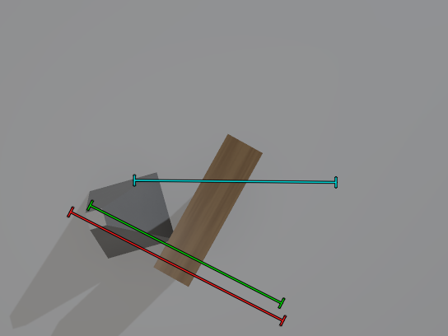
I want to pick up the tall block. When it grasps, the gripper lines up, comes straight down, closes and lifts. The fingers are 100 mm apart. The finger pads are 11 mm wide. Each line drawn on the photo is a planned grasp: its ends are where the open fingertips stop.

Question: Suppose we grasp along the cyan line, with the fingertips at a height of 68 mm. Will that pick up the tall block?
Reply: Yes
